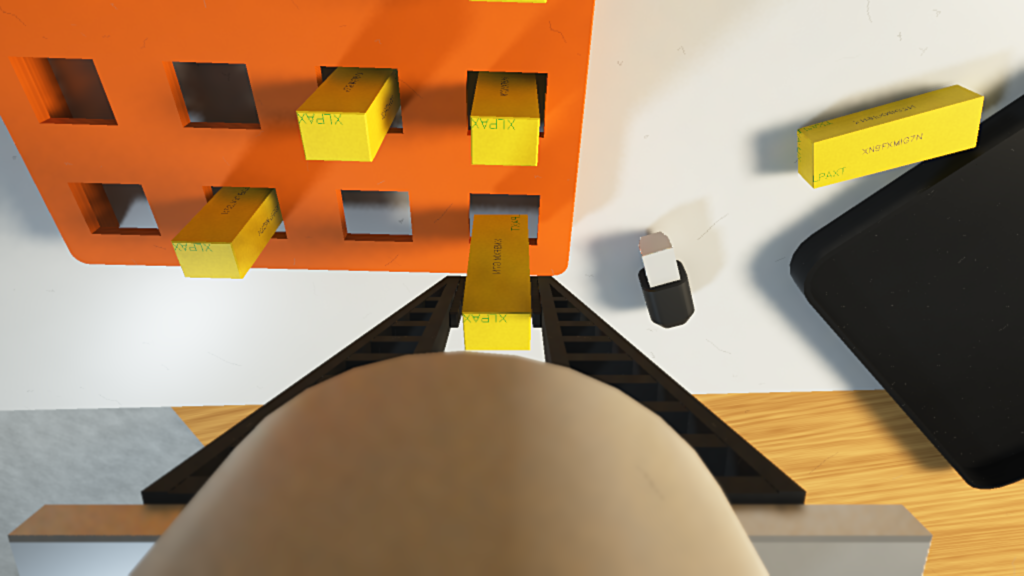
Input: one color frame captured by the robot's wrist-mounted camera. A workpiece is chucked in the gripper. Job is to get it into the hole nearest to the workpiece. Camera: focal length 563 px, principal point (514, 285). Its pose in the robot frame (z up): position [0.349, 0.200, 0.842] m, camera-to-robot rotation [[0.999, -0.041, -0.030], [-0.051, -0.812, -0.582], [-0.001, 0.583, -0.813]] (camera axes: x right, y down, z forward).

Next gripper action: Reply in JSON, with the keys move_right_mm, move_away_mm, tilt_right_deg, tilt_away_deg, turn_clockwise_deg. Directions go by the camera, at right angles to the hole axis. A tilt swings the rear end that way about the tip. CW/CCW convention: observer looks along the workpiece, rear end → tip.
{"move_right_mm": 0.8, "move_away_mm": -0.5, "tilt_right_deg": 0, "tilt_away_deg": 0, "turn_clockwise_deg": 2}
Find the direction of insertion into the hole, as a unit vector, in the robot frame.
[0.00, 0.00, -1.00]
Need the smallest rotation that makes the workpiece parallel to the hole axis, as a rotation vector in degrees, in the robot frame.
[0, 0, 0]
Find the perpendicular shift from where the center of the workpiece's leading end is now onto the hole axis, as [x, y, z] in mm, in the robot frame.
[0.8, 0.4, 0.0]
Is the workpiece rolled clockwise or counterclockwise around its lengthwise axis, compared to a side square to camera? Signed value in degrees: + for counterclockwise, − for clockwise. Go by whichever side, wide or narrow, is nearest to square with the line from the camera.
2.8
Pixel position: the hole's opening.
(503, 220)
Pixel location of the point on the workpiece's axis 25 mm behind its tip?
(499, 272)
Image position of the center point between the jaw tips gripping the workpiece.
(499, 281)
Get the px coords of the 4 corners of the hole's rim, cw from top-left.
(468, 193), (540, 195), (537, 245), (469, 243)
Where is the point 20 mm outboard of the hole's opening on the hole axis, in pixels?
(502, 249)
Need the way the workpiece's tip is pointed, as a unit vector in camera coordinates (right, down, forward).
[0.00, -0.58, 0.81]
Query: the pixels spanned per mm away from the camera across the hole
2.5
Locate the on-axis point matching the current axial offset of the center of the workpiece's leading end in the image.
(503, 230)
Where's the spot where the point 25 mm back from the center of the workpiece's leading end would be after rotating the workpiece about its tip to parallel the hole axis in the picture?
(499, 272)
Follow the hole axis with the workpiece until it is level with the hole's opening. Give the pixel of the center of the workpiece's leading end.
(501, 221)
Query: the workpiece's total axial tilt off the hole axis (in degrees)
0.0
